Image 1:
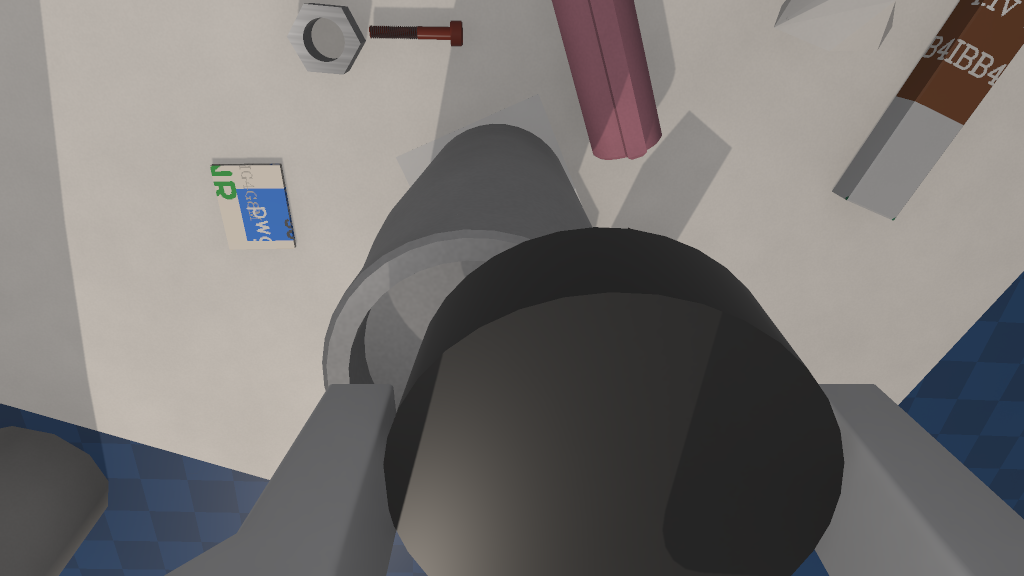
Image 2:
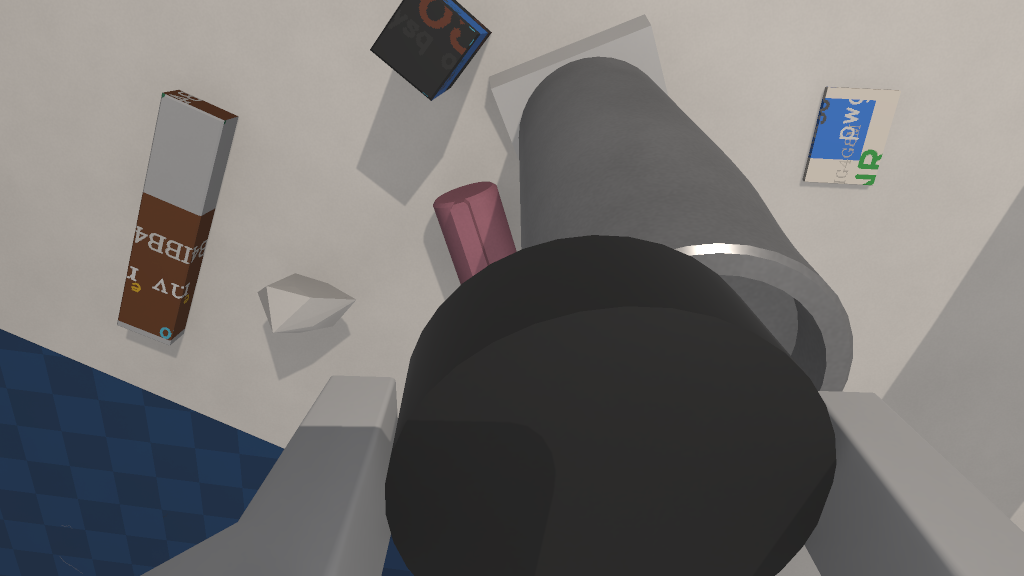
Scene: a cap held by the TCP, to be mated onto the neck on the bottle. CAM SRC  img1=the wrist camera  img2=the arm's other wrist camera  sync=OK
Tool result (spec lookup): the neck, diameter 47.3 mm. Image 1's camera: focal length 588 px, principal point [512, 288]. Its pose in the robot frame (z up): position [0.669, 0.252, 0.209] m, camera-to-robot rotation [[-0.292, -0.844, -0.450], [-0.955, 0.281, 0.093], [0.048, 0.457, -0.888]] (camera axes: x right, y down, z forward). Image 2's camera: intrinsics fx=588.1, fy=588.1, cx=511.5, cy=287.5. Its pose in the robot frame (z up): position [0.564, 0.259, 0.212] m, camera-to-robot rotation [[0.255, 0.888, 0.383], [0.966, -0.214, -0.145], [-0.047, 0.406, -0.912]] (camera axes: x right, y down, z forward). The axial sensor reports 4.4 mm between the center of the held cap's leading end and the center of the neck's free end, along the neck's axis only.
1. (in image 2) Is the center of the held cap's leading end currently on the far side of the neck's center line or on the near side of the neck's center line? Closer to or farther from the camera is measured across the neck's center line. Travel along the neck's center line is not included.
Near side
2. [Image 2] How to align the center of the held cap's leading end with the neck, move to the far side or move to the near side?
Far side
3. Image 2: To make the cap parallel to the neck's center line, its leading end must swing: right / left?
Right
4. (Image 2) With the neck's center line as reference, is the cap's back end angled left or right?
Right
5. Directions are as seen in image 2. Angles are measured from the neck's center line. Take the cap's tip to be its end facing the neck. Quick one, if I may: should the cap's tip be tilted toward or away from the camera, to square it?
Toward
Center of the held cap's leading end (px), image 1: [593, 396]
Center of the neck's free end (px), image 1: [476, 381]
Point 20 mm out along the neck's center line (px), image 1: [467, 465]
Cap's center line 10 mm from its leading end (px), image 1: [599, 442]
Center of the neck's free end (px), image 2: [694, 385]
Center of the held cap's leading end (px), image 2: [585, 401]
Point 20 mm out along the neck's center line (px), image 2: [737, 491]
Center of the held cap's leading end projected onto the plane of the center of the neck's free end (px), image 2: [582, 382]
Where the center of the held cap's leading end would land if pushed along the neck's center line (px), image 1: [590, 381]
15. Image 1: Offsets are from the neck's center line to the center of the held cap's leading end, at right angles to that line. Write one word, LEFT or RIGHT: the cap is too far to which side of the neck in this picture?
RIGHT
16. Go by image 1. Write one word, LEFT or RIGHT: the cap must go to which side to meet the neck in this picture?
LEFT
